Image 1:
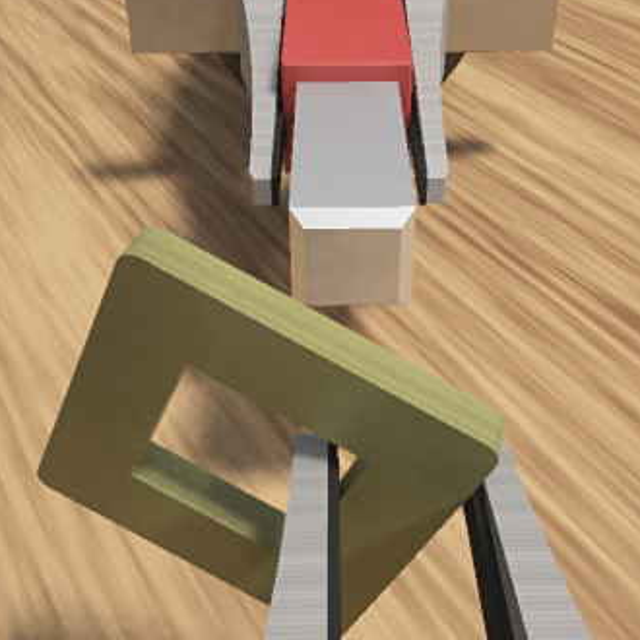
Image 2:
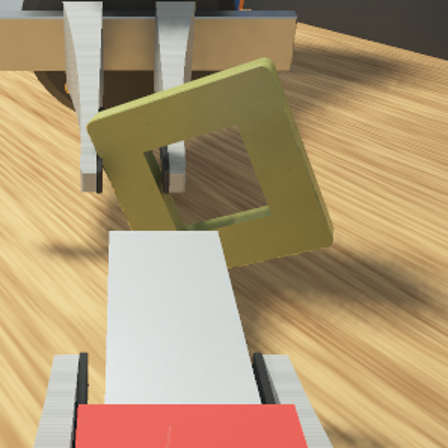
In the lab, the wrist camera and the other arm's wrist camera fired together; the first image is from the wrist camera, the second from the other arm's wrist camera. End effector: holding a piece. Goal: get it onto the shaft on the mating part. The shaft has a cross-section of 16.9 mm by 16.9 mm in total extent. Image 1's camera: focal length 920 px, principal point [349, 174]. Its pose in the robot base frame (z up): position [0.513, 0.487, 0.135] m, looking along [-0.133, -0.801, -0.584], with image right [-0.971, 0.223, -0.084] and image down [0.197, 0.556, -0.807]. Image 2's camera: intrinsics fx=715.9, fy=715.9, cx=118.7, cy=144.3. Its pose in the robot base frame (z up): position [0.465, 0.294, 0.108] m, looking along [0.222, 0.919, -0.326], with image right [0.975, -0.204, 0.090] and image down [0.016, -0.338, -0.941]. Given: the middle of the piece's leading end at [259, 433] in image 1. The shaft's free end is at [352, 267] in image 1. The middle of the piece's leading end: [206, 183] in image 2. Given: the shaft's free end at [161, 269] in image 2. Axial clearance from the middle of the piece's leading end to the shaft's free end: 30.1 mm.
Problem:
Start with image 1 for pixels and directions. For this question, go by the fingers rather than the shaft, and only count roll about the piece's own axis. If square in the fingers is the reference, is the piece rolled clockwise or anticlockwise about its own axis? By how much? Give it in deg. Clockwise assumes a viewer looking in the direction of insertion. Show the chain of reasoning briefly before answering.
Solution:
Across its leading end, its midline runs from [96, 345] to [421, 520]
Square in the fingers, that would run from [92, 396] to [441, 473]
So it's rolled about 24° clockwise
Answer: Clockwise, 24°
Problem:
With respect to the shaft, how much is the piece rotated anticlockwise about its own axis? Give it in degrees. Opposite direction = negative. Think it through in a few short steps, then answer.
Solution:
Across its leading end, its midline runs from [96, 345] to [421, 520]
Matched to the shaft, that would run from [92, 396] to [441, 473]
So it's rolled about 24° clockwise
Answer: -24
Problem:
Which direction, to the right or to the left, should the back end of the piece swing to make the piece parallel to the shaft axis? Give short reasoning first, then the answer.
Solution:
Leading end at [259, 433]
10 mm back along its center line: [224, 507]
If it were straight, that would be at [252, 510]
The difference has a component of 29.1 px to the left
At about 10.18 px/mm, that's 29.1 / 10.18 = 2.9 mm
Its back end leans asin(2.9 / 10) = 17° that way, so its leading end points to the right
Answer: Right
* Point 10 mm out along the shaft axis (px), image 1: [354, 315]
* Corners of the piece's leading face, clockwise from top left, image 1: [146, 217], [513, 415], [348, 603], [56, 446]
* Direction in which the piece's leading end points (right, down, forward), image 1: [0.27, -0.51, 0.82]
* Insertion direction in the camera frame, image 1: [-0.02, -0.53, 0.85]
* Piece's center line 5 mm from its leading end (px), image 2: [211, 173]
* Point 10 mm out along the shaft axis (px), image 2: [158, 238]
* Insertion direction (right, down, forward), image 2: [0.00, 0.39, -0.92]
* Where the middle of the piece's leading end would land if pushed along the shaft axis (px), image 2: [227, 265]
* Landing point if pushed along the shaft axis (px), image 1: [273, 262]
